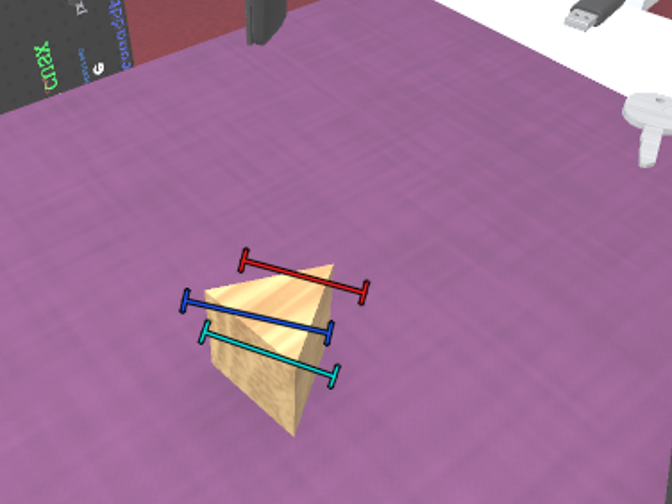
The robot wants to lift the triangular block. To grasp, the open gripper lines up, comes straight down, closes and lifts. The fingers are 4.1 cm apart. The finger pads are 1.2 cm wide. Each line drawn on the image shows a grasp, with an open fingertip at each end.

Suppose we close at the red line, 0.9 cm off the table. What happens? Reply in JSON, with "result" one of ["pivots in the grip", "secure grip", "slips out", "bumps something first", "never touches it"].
{"result": "never touches it"}
